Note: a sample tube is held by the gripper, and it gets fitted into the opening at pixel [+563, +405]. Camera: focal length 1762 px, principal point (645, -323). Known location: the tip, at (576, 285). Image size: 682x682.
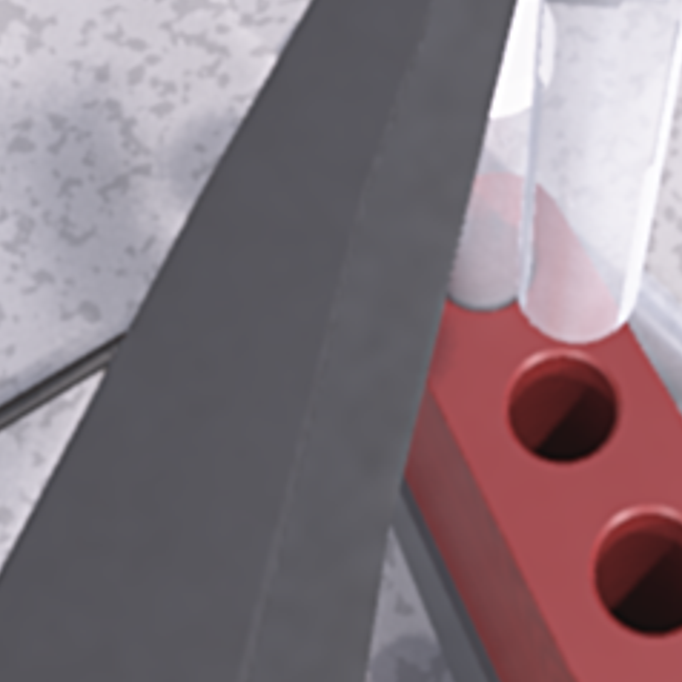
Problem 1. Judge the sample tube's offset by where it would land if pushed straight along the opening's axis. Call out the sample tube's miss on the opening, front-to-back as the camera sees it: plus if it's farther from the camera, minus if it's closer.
-13 mm
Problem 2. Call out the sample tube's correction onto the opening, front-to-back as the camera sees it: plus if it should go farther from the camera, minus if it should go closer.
+13 mm
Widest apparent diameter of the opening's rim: 110 px
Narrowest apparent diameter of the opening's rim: 106 px
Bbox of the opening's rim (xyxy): [507, 353, 617, 460]
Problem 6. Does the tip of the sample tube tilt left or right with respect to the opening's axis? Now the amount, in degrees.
1° left
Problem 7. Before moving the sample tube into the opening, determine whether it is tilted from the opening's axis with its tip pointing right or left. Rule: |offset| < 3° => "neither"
neither
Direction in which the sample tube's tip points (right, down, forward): [-0.09, 0.68, 0.73]
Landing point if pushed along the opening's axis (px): (558, 486)
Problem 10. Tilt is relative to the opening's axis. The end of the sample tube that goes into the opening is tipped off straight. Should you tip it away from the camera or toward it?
toward
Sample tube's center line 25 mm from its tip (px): (587, 202)
